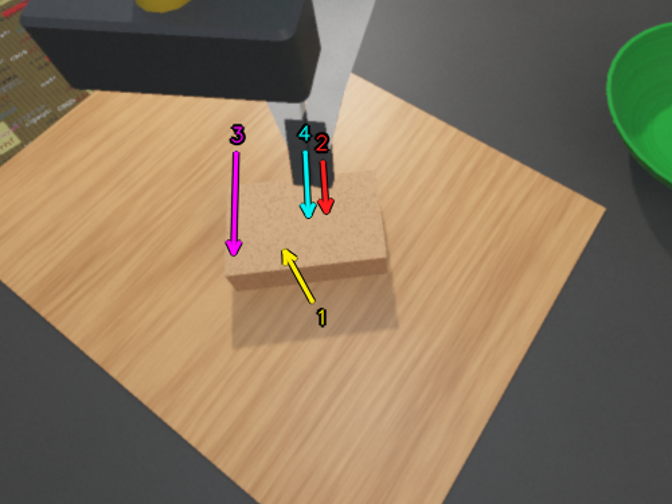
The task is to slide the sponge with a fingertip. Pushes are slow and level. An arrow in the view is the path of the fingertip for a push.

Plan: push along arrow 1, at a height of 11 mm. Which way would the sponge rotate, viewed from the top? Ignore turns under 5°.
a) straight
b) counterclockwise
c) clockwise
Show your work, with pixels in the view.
The push goes from (312, 301) to (284, 251).
In the view, it goes mostly up.
The center of mass is at (307, 229).
The push's line passes left of the center of mass.
Pushing up, left of the center of mass, turns it clockwise.
Answer: c
